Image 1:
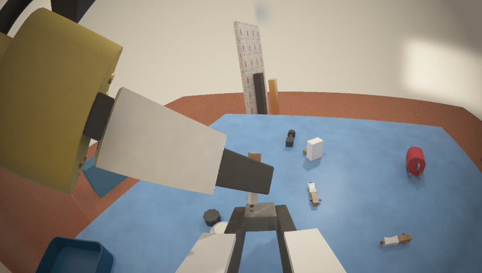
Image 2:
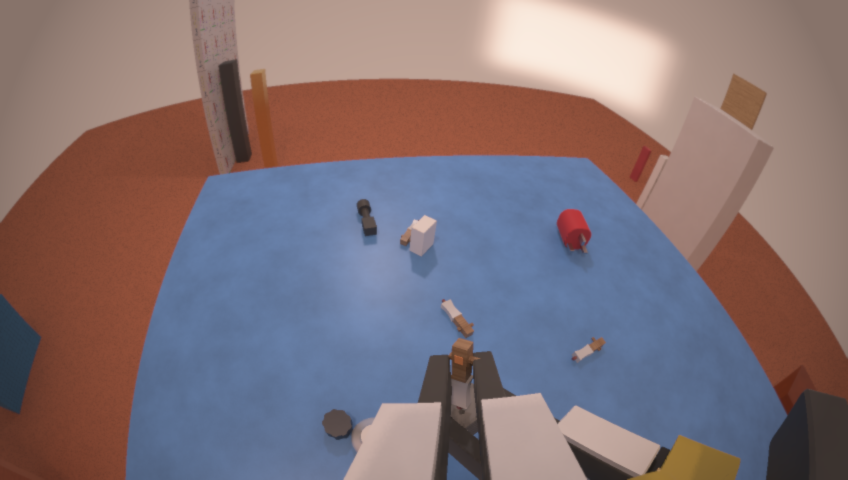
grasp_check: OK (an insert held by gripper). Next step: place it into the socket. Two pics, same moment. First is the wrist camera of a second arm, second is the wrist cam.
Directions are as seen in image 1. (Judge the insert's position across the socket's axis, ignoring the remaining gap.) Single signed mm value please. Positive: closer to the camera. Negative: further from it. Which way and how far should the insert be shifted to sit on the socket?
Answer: 1.5

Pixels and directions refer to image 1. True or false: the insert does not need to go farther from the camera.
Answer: True

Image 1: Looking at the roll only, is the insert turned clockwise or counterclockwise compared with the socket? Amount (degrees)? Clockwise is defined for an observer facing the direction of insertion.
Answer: Can't tell exactly from this view: probably between 6 degrees clockwise and 37 degrees counterclockwise. I'd look again from closer, or from another side.

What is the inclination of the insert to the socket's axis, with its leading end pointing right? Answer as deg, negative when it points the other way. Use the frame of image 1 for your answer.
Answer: -6

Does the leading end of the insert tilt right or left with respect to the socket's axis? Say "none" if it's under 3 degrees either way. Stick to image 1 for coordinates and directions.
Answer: Left
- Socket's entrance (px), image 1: [251, 210]
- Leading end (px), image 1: [251, 206]
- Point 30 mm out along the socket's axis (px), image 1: [249, 178]
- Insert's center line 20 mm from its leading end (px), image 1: [252, 185]
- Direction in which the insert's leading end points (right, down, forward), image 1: [-0.04, 1.00, 0.04]
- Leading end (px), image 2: [459, 407]
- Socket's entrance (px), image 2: [461, 411]
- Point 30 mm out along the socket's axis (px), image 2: [459, 378]
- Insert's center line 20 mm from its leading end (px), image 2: [461, 384]
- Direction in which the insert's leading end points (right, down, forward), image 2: [0.03, 0.95, 0.31]
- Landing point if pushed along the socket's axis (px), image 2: [460, 410]
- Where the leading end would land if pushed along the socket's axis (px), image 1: [251, 210]

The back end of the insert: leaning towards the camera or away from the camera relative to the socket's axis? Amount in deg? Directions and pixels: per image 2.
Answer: 4 degrees away

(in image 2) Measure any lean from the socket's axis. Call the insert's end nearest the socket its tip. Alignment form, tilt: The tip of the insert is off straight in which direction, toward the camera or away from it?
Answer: The tip is off straight by 4° toward the camera.
